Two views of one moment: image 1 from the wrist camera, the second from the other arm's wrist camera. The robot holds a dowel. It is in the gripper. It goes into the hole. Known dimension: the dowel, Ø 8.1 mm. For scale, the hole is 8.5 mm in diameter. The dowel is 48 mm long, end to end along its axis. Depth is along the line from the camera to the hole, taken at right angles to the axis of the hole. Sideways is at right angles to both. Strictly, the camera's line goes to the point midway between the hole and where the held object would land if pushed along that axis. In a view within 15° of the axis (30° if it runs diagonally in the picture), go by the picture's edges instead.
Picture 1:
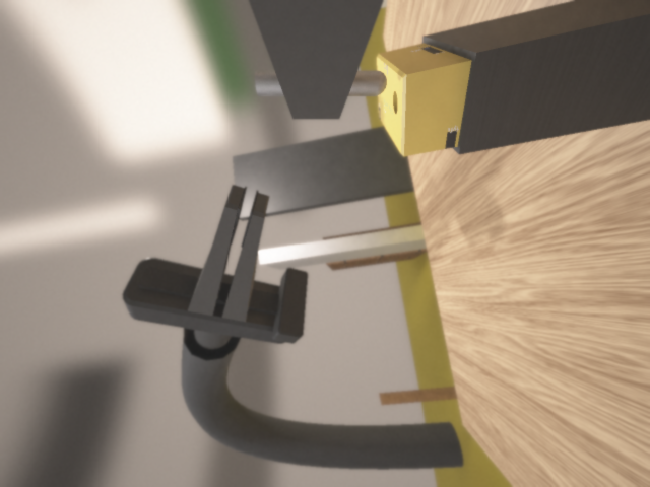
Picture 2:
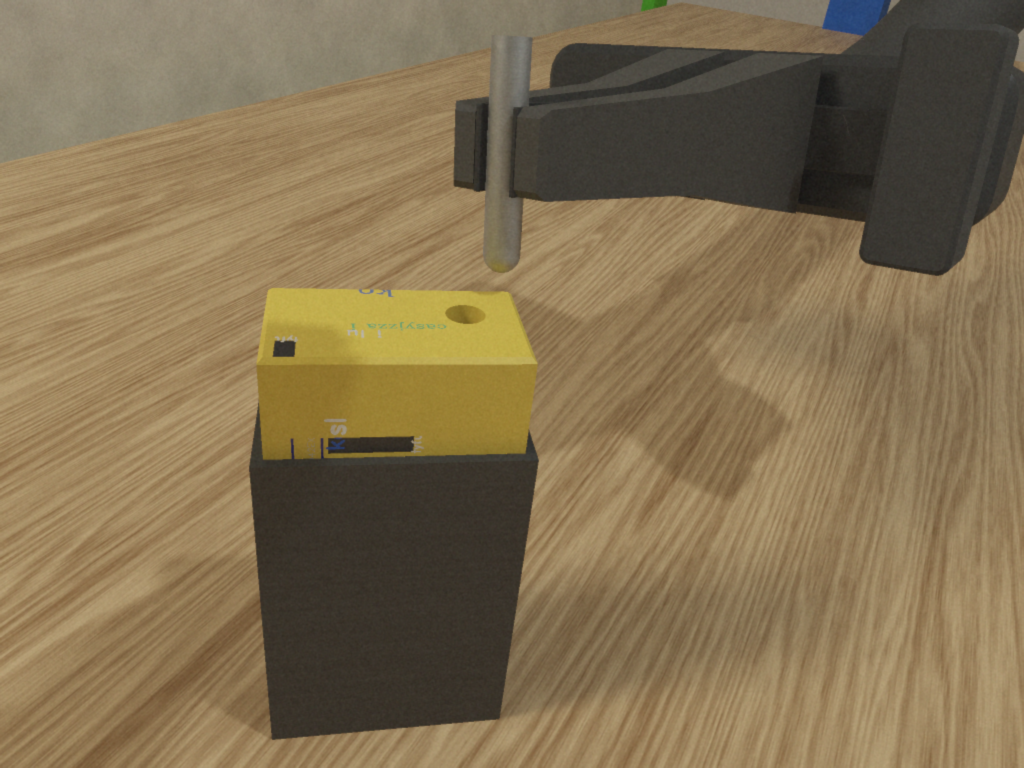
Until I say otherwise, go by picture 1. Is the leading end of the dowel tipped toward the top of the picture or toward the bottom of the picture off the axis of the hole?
Down
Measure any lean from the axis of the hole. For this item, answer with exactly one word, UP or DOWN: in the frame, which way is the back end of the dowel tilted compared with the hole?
UP
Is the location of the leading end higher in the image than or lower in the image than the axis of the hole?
Higher
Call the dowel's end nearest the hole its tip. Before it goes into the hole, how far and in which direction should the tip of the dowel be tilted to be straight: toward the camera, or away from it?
2° toward the camera
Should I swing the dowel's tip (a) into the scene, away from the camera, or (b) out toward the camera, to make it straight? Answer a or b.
b
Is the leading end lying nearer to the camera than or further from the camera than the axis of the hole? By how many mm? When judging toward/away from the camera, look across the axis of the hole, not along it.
11 mm nearer
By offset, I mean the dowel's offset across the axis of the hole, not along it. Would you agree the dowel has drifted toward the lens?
Yes
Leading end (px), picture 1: [386, 83]
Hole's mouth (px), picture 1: [395, 102]
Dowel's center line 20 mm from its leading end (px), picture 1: [332, 83]
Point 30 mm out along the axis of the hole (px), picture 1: [323, 117]
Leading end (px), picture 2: [500, 272]
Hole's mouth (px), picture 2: [465, 314]
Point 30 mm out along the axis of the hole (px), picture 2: [477, 174]
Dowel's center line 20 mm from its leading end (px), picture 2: [505, 178]
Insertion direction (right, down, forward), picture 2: [-0.10, 0.84, 0.53]
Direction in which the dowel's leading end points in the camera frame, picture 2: [-0.05, 0.93, 0.37]
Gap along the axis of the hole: 5 mm
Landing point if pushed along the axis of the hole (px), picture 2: [498, 293]
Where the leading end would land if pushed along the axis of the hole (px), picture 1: [401, 80]
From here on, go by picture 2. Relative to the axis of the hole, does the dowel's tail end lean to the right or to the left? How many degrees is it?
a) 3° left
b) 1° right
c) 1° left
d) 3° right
a
